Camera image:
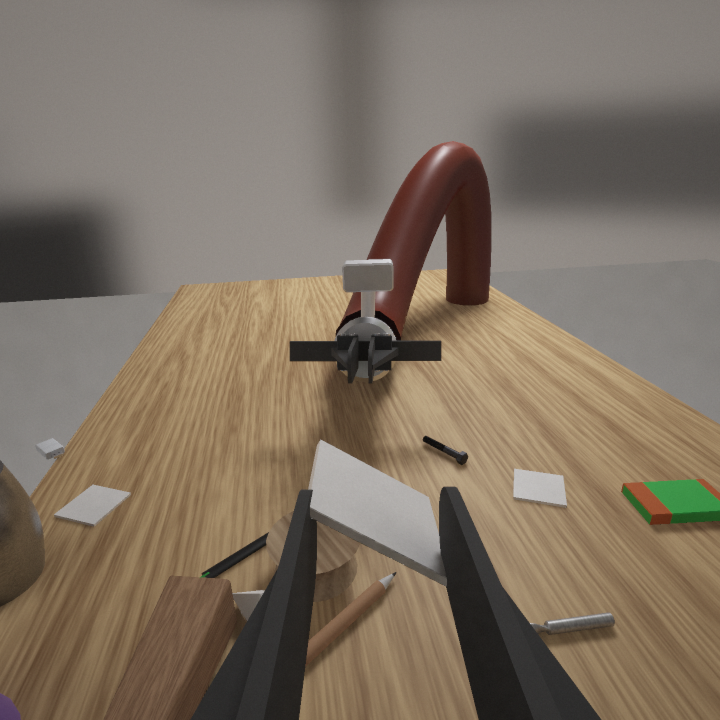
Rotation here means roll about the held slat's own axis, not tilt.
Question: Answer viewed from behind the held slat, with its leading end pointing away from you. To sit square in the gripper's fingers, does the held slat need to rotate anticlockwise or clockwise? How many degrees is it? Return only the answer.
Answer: 31° anticlockwise
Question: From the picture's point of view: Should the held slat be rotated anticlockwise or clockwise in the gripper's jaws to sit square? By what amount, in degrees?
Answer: 31° anticlockwise
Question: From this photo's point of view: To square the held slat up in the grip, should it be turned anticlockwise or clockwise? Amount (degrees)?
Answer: 31° anticlockwise
